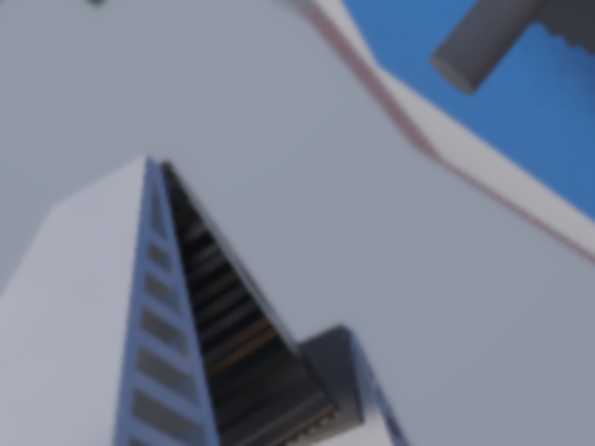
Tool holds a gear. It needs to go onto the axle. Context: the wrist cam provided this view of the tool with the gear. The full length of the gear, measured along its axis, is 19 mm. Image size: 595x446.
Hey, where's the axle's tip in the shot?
(451, 76)

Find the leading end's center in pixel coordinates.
(253, 285)

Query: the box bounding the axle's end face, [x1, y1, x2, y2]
[428, 55, 473, 95]

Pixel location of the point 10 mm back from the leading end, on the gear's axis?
(199, 321)

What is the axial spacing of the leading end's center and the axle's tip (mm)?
45.6 mm

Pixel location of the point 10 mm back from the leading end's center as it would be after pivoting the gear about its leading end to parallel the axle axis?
(207, 331)

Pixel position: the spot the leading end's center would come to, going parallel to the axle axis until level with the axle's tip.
(453, 68)

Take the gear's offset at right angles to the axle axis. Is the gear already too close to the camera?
Yes

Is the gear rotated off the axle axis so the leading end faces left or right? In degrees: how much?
right, 11.8°

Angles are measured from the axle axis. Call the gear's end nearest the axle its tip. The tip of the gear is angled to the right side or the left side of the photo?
It is angled to the right side.
